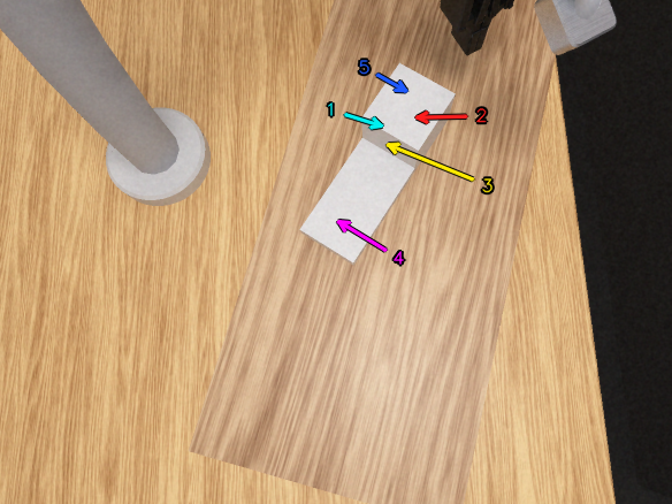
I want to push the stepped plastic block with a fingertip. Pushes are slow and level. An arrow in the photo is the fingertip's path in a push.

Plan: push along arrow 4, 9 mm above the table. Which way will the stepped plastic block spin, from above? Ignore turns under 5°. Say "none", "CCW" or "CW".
CW

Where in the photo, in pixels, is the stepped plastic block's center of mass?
(392, 143)

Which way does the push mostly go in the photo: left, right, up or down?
left

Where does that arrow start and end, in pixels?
From (385, 249) to (339, 221)
